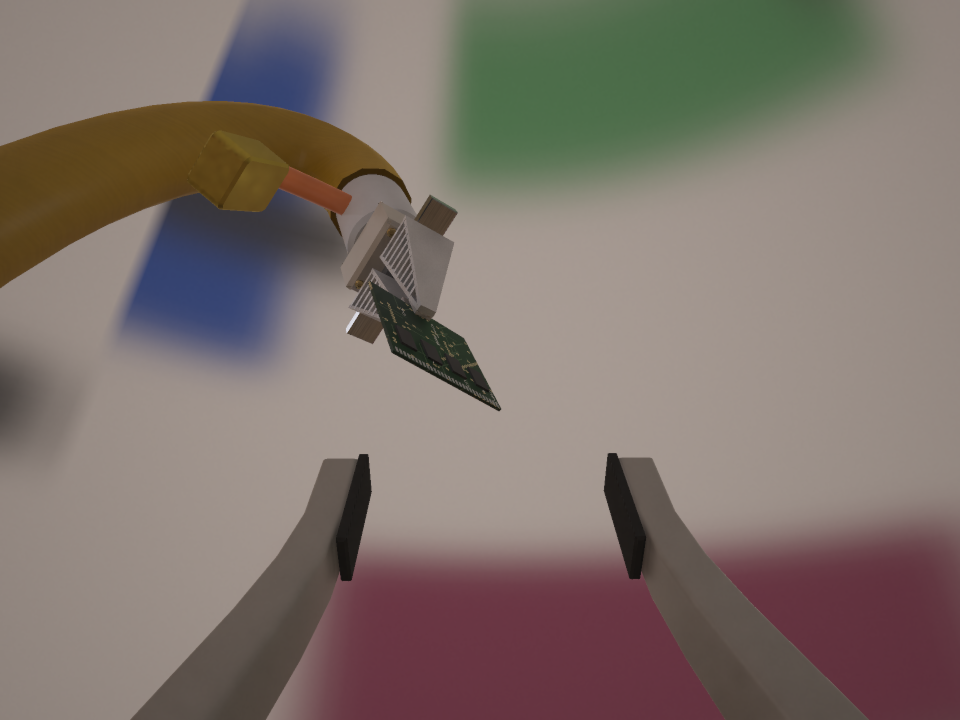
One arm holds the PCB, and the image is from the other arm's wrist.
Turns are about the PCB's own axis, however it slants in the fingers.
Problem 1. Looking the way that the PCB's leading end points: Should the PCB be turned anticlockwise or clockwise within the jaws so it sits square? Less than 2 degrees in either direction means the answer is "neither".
clockwise
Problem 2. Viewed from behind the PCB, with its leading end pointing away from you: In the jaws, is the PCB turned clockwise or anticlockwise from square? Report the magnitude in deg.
anticlockwise, 6 degrees
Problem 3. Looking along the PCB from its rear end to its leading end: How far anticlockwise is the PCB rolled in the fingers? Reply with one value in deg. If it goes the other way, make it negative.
6
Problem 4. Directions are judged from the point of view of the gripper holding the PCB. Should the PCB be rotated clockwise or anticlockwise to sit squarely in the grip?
clockwise
